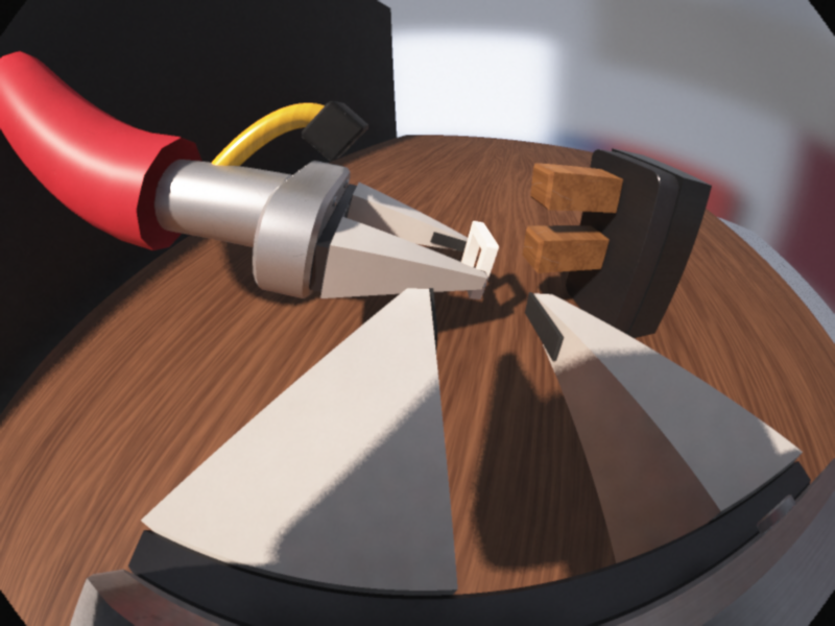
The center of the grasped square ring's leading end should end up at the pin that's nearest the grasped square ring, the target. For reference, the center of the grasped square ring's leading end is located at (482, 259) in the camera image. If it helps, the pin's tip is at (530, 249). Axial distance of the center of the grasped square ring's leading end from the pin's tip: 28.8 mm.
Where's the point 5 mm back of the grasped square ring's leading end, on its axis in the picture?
(474, 258)
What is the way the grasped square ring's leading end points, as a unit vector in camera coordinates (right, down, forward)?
[0.98, 0.10, 0.15]
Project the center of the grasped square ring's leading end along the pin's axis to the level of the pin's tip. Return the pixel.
(526, 256)
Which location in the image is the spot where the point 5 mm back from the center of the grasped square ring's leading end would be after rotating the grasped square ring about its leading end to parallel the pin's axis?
(474, 260)
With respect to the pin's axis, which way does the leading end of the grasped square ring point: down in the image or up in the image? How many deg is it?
13° down
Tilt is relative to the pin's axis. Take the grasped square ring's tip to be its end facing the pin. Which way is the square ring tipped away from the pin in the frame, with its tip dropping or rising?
dropping
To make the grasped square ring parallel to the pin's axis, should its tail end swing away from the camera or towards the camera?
away
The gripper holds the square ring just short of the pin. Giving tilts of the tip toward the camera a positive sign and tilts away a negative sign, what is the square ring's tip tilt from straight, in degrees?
-2°
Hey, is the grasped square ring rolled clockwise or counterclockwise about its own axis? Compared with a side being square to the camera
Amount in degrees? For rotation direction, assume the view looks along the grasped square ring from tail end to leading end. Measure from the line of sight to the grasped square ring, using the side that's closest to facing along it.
25° clockwise
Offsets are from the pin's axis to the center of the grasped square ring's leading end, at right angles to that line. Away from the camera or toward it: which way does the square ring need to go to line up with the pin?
toward
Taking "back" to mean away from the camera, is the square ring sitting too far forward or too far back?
too far back
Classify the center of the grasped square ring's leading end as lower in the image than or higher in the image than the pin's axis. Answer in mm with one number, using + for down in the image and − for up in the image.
4.4
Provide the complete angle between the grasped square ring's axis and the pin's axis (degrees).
13
